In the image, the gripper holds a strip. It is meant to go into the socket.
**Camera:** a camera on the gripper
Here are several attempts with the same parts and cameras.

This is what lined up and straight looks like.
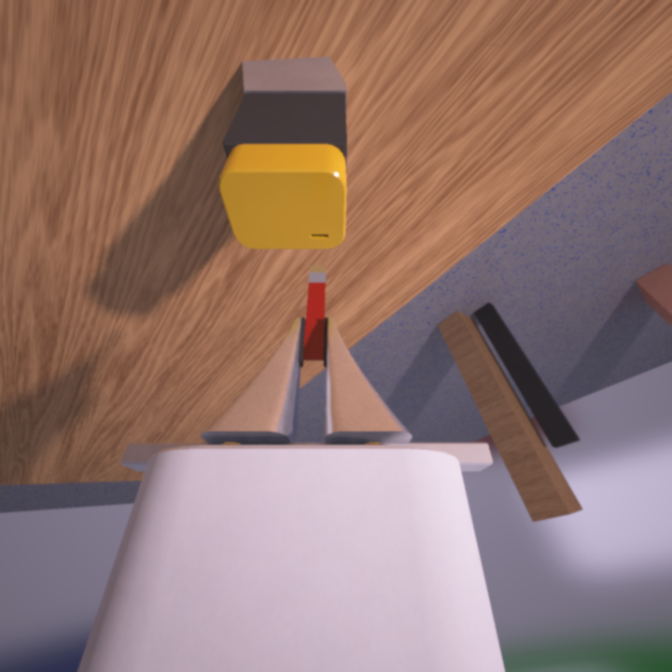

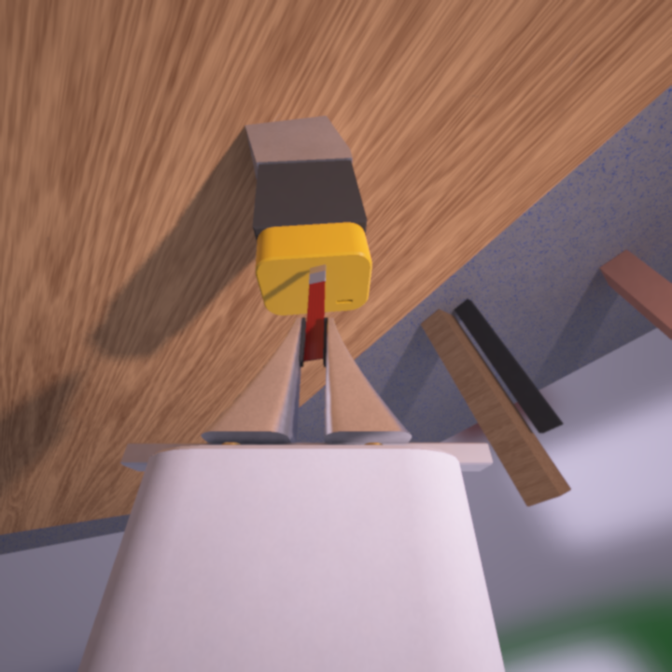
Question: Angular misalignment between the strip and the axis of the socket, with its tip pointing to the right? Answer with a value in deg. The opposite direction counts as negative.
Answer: 5.8

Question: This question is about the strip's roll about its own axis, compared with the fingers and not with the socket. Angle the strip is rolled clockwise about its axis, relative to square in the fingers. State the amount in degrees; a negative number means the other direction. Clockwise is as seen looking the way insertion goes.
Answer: -17.0

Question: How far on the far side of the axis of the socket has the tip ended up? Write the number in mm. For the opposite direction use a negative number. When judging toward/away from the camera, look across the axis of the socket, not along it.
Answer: -28.8

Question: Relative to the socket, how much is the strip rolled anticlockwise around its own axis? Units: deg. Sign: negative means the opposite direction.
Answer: 17.0

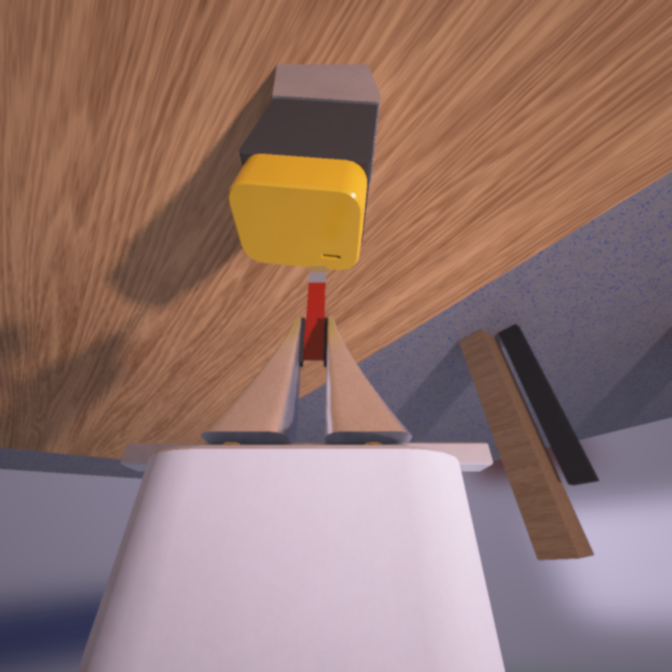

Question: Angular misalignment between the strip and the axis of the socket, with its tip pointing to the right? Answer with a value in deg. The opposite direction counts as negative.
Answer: -7.2

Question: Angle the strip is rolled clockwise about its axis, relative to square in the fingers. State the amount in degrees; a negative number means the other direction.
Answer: 0.0

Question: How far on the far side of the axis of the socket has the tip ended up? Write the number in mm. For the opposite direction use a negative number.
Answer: 2.0

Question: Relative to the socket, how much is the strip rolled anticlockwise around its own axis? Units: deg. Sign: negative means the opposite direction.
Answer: 0.8

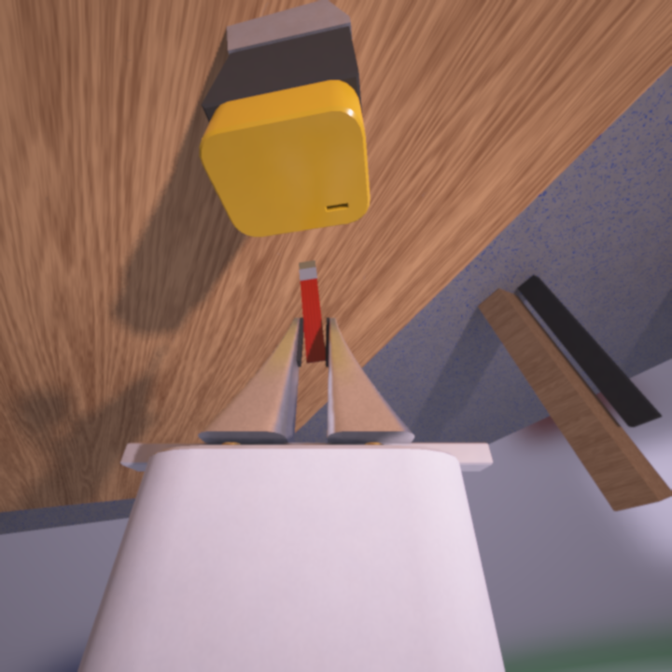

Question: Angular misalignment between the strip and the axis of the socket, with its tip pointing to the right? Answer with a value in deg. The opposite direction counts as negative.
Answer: -5.3

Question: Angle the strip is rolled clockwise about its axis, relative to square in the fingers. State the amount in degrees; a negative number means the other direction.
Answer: -5.0

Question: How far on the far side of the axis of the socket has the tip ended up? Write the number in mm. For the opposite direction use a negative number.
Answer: 24.9

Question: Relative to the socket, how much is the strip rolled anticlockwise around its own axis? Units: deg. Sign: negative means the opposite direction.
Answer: -3.6
